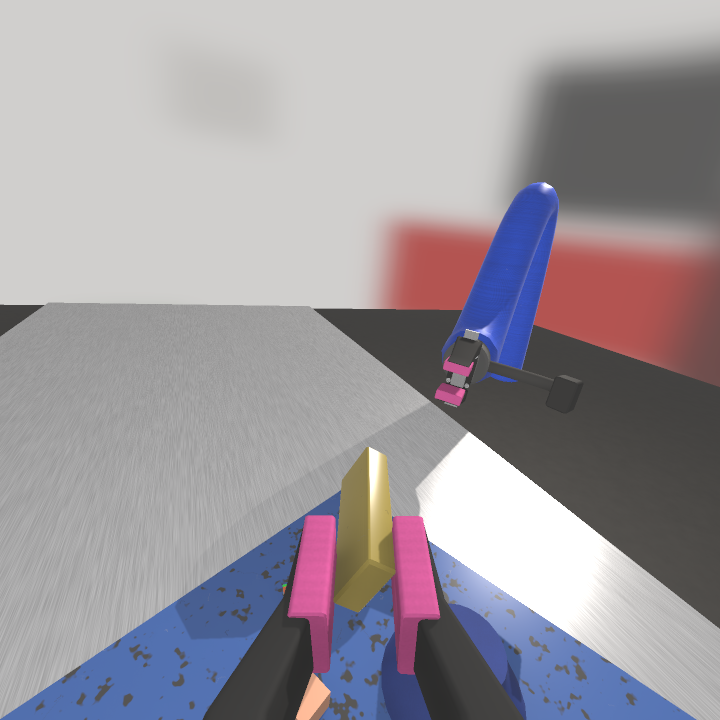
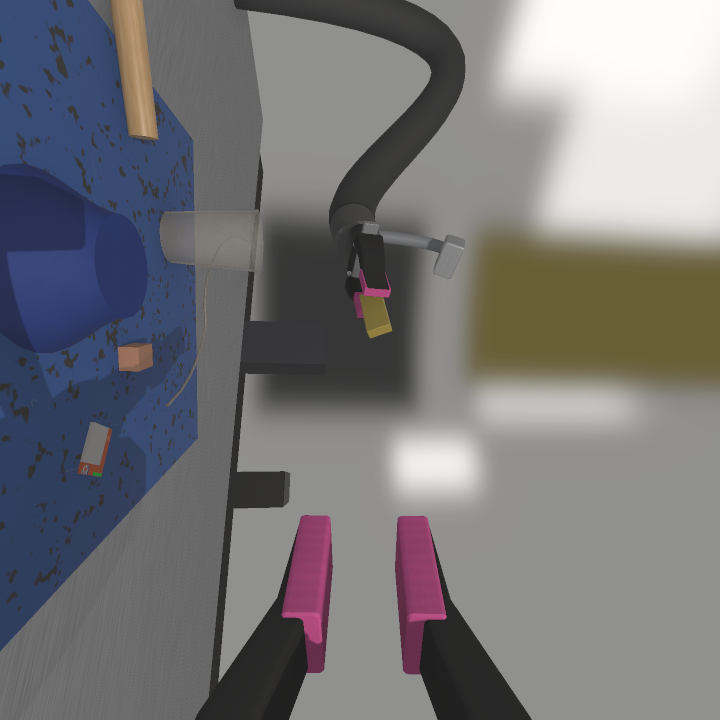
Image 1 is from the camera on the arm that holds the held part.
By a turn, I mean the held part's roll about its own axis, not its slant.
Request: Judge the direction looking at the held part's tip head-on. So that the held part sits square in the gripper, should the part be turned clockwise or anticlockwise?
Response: clockwise

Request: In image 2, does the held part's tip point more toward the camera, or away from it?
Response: toward

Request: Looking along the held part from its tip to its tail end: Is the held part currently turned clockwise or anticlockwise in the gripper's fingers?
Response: anticlockwise
